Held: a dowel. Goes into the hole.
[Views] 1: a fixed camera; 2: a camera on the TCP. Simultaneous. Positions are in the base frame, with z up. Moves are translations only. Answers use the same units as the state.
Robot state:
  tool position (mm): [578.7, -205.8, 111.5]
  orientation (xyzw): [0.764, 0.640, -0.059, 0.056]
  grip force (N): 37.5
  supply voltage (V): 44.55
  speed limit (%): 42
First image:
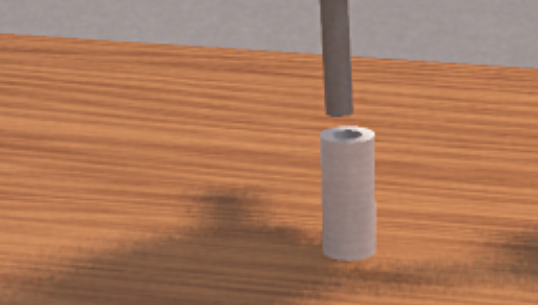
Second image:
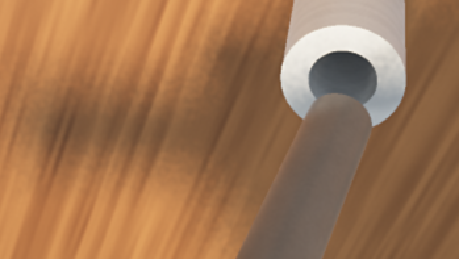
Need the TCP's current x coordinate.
578.7 mm
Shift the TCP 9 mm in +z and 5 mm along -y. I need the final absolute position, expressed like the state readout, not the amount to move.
[578.7, -210.8, 120.5]
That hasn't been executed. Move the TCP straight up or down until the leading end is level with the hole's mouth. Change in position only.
[0.0, 0.0, -7.7]
